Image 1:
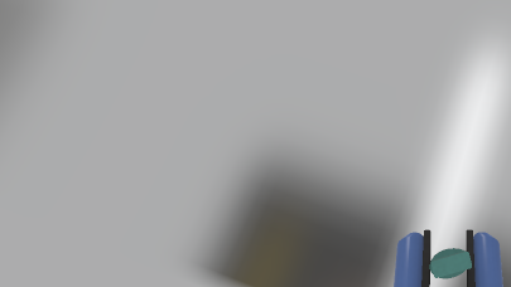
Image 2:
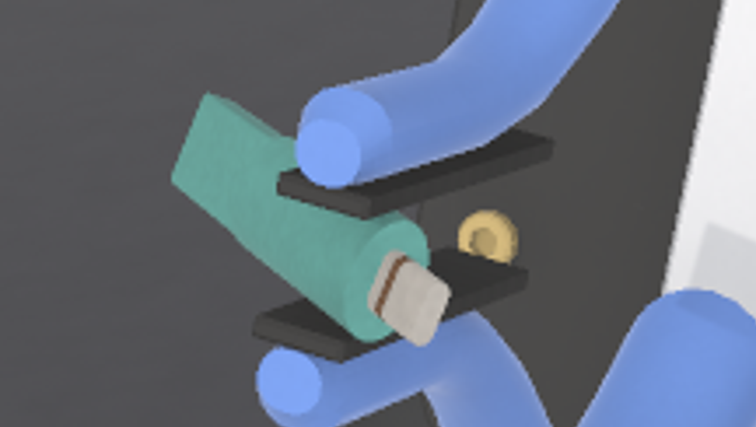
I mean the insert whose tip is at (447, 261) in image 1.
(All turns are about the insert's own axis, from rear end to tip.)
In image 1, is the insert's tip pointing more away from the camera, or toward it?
away

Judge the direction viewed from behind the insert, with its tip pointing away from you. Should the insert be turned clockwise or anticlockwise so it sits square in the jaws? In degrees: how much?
14 degrees clockwise

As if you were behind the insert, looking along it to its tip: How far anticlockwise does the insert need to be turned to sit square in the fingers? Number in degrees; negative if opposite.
-14

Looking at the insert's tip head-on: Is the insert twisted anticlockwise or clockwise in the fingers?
clockwise

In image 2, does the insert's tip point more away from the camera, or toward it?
toward
